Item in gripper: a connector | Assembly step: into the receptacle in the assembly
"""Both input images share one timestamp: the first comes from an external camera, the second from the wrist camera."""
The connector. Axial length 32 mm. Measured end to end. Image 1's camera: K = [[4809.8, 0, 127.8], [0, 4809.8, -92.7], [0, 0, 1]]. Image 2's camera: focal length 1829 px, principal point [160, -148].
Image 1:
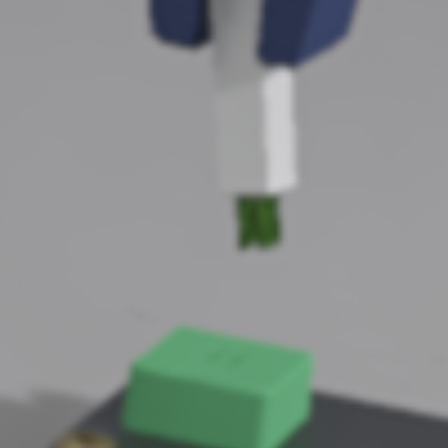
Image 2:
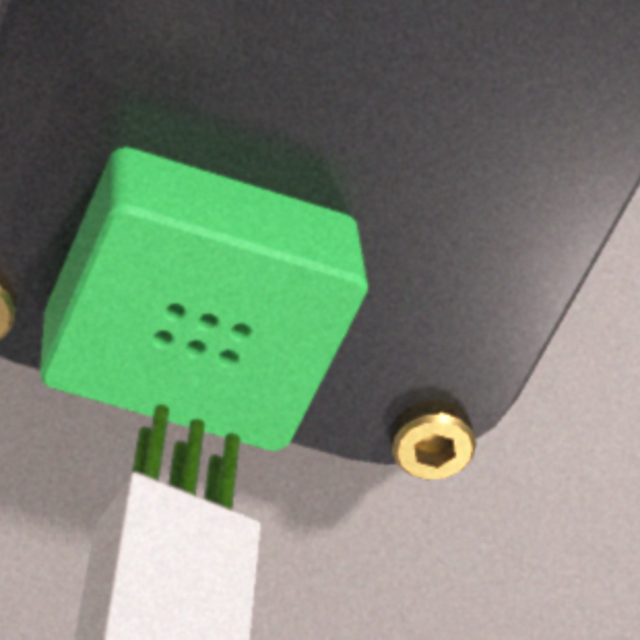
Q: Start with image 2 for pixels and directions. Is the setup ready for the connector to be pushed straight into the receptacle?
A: No. Swing the connector's back end 8 degrees right and 9 degrees toward the camera, pivoting on its tip. Twist it 4 degrees counterclockwise, as seen from its back end. Shift the connector 1.1 mm right and 2.6 mm away from the camera. Then push it straight in.
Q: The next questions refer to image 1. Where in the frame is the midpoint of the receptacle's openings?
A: [223, 357]
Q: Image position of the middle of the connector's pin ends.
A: [260, 247]
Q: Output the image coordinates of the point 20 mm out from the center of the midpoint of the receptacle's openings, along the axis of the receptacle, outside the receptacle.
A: [245, 190]
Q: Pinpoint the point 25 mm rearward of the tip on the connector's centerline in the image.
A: [250, 30]
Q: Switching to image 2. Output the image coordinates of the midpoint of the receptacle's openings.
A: [201, 335]
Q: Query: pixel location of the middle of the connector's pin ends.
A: [189, 434]
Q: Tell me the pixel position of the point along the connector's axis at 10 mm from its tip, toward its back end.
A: [170, 568]
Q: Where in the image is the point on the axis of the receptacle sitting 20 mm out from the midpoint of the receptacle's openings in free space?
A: [210, 544]
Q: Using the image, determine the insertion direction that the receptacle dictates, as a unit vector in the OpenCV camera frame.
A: [-0.01, -0.41, 0.91]
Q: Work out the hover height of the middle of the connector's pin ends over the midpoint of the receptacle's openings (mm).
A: 13.1 mm
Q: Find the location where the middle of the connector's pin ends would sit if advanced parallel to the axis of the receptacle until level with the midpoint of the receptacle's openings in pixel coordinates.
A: [185, 306]
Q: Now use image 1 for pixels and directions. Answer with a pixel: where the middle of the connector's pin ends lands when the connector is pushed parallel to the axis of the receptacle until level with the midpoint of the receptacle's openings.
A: [245, 356]
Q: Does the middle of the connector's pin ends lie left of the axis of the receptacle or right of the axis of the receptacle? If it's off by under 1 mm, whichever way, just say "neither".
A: right
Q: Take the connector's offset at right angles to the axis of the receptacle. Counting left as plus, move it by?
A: 2.5 mm
